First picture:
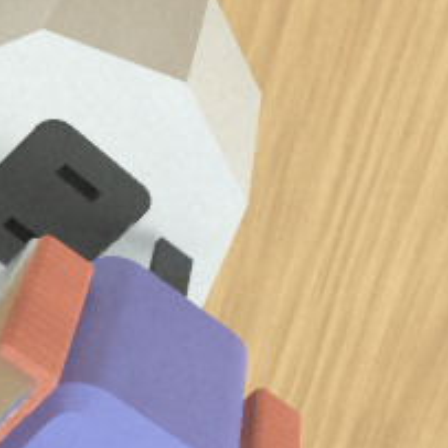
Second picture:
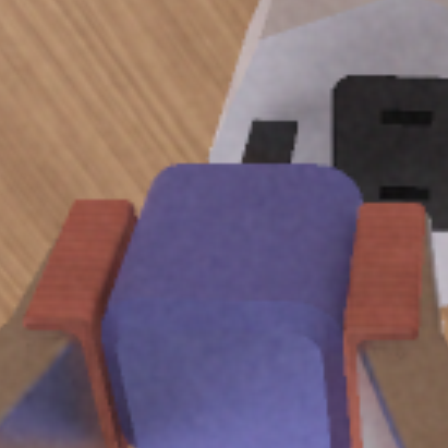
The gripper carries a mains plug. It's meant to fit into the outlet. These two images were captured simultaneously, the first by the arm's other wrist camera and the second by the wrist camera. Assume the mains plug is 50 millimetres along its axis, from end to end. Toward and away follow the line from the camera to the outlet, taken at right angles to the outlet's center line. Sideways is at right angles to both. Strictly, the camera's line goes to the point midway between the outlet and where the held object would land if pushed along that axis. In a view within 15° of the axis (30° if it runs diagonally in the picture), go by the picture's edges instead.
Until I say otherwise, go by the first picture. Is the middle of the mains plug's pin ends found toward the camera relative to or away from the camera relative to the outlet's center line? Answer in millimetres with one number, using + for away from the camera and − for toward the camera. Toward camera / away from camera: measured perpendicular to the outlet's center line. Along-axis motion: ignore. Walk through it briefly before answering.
The first picture: tip at (148,275), outlet at (51,209)
The second picture: tip at (279,161), outlet at (405,156)
Let g be the gap along the axis, d the offset away from the first picture's camera, and s the offset to the right in the first picture
s ≈ 17.0 mm
In the first picture it looks 4.0 mm out along the axis: 0.53 g + 0.85 d - 0.07 s = 4.0
In the second picture it looks 2.1 mm out along the axis: 0.55 g - 0.75 d + 0.38 s = 2.1
Solving: g = 0.2 mm, d = 6.0 mm
Answer: +6.0

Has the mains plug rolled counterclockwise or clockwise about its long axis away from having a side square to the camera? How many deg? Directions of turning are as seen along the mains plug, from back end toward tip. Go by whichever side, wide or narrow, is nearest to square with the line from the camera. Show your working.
Across its tip, its midline runs from (132,263) to (164,287)
Square to the camera, that would run from (128,271) to (168,280)
So it's rolled about 27° clockwise
Answer: Clockwise, 27 degrees

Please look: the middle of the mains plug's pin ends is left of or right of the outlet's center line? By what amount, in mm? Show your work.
Tip at (148,275), outlet at (51,209)
Gap along the axis ≈ 0.2 mm
Pushed straight in, it lands at (149,274)
Its miss has a component of 112.7 px right
Scale that way ≈ 6.64 px/mm
Offset = 112.7 / 6.64 = 17.0 mm
Answer: Right, 17.0 mm

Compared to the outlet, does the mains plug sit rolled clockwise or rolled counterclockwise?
Counterclockwise
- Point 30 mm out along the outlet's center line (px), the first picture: (4,324)
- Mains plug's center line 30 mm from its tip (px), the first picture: (119,399)
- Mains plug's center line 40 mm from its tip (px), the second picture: (237,345)
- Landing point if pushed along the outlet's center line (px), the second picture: (279,160)

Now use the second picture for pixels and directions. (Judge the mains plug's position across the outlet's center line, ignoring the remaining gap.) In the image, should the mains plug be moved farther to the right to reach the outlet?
Yes

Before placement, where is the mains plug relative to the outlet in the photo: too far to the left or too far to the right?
It's too far to the left.
